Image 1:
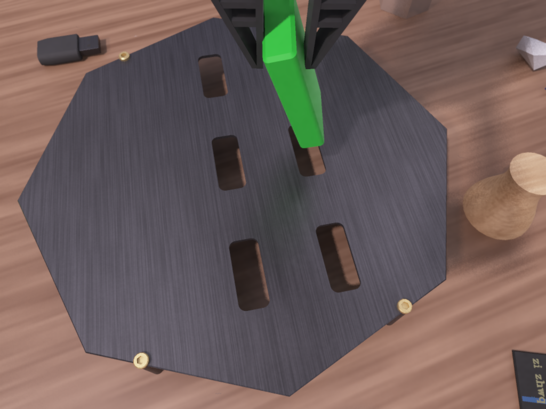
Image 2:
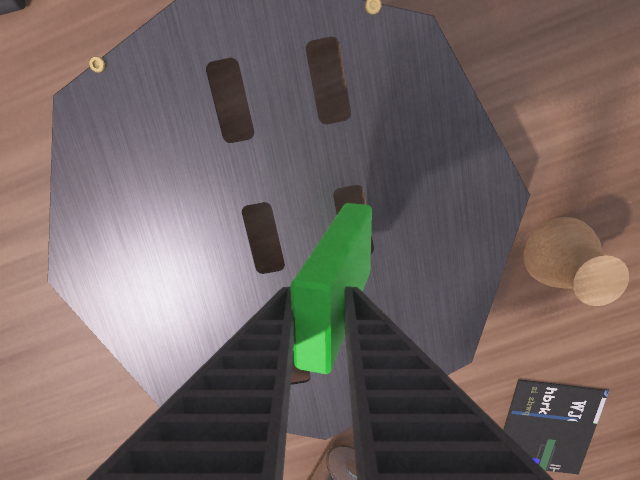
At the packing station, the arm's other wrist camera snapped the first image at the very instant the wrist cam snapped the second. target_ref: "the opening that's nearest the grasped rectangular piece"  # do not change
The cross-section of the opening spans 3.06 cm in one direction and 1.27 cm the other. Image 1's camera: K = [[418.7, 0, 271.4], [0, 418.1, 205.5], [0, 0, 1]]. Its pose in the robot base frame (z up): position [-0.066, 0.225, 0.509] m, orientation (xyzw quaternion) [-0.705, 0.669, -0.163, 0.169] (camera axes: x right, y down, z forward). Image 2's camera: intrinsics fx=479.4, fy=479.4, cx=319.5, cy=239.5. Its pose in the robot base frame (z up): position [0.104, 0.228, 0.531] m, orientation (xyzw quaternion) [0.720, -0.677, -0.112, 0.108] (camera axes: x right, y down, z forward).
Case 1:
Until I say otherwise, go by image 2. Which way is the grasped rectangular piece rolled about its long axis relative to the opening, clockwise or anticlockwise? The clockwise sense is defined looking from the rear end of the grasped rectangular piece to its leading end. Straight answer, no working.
clockwise
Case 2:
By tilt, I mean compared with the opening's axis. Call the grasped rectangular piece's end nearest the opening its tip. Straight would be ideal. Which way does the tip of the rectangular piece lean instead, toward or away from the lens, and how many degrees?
Toward the lens, 4°
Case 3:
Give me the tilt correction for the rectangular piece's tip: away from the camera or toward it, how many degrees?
Away from the camera, 4°
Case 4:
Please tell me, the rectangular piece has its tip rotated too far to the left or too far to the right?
Too far to the right.
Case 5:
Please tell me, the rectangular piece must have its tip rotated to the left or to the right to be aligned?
To the left.
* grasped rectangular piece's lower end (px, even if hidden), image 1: (310, 119)
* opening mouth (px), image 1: (306, 148)
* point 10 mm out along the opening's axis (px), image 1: (308, 136)
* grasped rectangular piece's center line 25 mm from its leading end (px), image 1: (299, 85)
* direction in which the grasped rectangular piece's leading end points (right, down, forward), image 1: [0.26, 0.33, 0.91]
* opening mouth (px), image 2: (353, 222)
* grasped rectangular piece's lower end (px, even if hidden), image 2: (357, 239)
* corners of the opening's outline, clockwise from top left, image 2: (331, 189), (363, 183), (375, 254), (345, 259)
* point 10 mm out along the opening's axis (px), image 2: (355, 229)
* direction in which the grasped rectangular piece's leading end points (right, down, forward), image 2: [0.28, -0.41, 0.87]
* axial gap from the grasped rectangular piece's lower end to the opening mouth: 22.3 mm
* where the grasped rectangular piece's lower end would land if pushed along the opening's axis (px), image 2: (354, 222)
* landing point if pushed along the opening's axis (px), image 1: (306, 148)
